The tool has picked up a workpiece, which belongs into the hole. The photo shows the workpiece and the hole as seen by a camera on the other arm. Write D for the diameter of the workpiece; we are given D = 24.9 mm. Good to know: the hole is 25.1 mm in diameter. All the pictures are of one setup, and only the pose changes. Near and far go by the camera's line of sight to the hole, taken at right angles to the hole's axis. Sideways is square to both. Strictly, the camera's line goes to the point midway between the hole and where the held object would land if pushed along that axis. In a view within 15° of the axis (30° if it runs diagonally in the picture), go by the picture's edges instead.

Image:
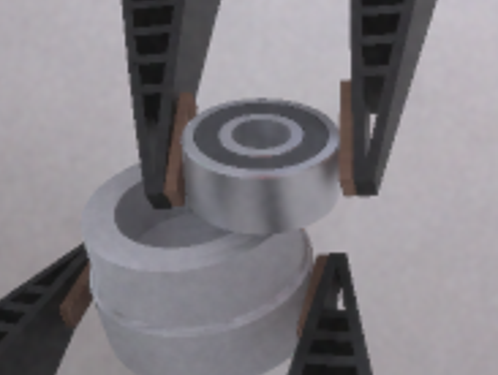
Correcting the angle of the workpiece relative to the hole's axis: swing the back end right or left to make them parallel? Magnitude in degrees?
6 degrees left
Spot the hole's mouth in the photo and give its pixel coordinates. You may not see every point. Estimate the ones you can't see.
(186, 203)

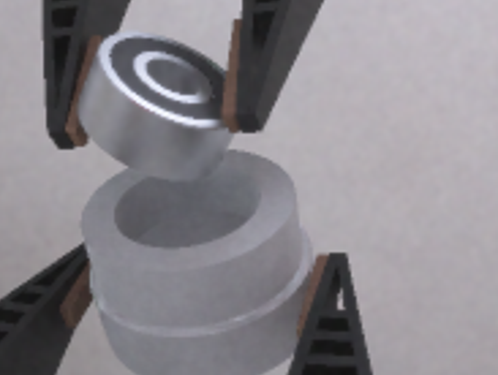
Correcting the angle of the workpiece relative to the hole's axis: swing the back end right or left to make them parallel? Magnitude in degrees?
30 degrees left
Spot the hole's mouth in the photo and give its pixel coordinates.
(186, 203)

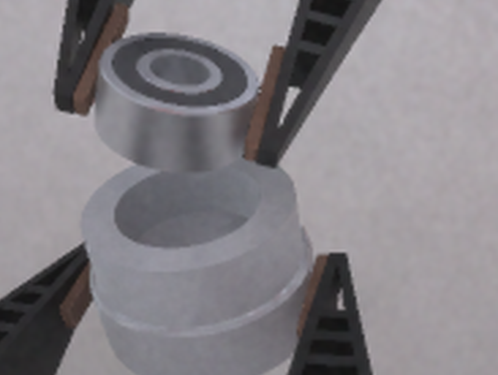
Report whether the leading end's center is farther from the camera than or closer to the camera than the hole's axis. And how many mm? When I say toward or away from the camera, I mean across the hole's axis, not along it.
0 mm
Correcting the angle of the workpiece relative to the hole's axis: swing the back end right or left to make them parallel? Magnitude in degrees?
17 degrees left
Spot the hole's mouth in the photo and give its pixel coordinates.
(186, 203)

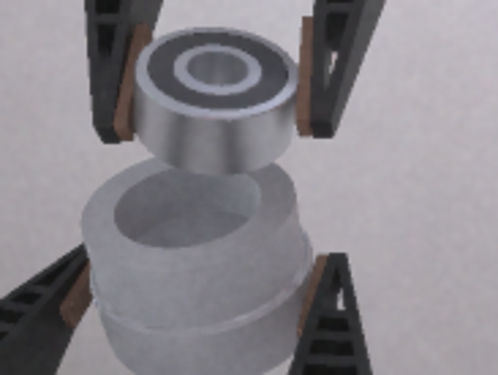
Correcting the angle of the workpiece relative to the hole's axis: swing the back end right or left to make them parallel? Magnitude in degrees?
10 degrees left
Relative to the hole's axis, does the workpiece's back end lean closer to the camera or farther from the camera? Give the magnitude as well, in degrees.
11 degrees closer
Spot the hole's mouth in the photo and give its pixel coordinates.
(186, 203)

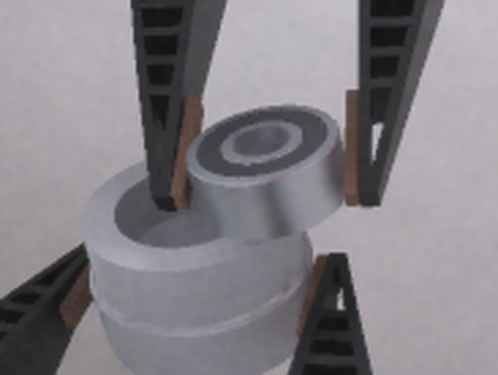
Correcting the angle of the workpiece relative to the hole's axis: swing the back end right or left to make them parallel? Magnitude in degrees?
5 degrees right
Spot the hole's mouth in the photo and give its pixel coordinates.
(186, 203)

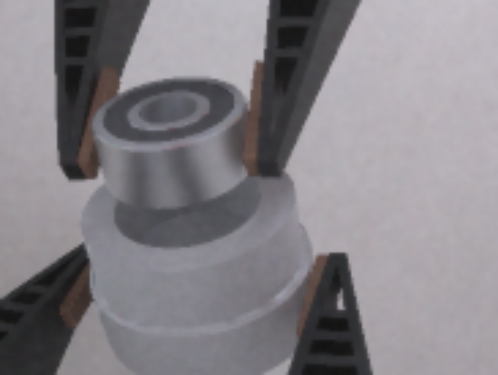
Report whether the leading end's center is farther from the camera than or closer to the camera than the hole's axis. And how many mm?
0 mm
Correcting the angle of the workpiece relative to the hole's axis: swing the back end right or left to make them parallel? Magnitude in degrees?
0 degrees
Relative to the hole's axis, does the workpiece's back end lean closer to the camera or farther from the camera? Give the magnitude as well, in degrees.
0 degrees
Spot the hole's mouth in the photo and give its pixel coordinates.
(186, 203)

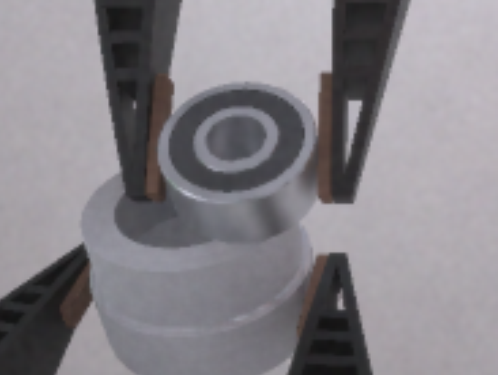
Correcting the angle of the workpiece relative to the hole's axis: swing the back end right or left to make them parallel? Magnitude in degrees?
4 degrees right
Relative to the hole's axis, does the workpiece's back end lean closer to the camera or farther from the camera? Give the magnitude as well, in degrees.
19 degrees closer
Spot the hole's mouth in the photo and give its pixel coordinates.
(186, 203)

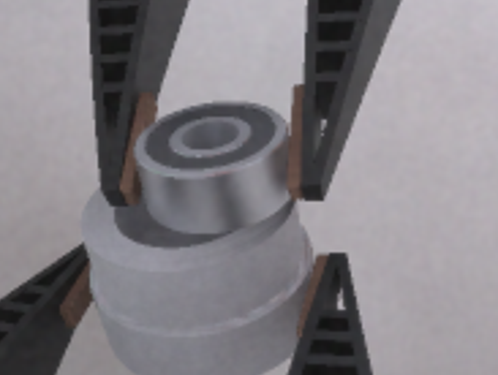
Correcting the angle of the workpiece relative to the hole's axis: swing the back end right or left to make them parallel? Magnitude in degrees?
1 degree right
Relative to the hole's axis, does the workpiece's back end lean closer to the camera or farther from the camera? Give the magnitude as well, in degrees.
1 degree farther
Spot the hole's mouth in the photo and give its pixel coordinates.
(186, 203)
